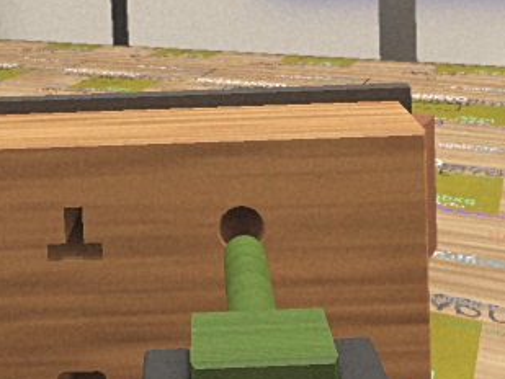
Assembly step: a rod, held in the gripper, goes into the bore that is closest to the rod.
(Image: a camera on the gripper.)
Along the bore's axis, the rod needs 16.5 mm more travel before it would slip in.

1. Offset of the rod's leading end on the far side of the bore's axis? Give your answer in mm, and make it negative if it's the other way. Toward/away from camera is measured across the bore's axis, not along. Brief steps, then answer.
Tip at (244, 253), bore at (241, 229)
Gap along the axis ≈ 16.5 mm
Pushed straight in, it lands at (240, 211)
Its miss has a component of 17.6 px closer to the camera
Scale that way ≈ 5.17 px/mm
Offset = 17.6 / 5.17 = 3.4 mm
Answer: -3.4
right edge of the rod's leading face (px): (259, 252)
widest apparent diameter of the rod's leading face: 30 px
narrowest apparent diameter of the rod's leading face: 30 px
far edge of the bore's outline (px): (243, 250)
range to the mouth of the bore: 14.5 cm
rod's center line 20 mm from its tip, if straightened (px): (250, 323)
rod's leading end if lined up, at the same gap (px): (245, 273)
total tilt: 2°
